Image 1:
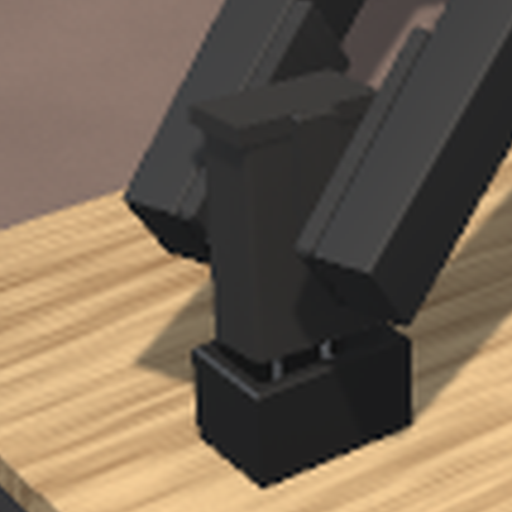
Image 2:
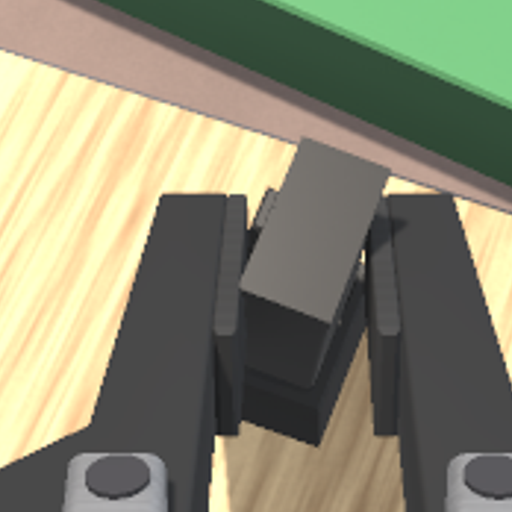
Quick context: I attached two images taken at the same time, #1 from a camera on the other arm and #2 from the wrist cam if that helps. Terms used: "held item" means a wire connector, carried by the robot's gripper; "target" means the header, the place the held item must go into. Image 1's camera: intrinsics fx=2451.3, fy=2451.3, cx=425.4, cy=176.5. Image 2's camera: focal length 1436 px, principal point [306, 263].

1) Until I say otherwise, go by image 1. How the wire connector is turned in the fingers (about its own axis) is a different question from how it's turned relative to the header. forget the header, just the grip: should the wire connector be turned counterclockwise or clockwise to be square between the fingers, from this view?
counterclockwise
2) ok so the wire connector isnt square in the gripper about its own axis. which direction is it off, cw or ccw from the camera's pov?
cw
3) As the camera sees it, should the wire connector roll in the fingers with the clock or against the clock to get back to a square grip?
against the clock
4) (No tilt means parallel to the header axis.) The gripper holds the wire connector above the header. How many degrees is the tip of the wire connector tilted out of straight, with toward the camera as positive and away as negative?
+7°
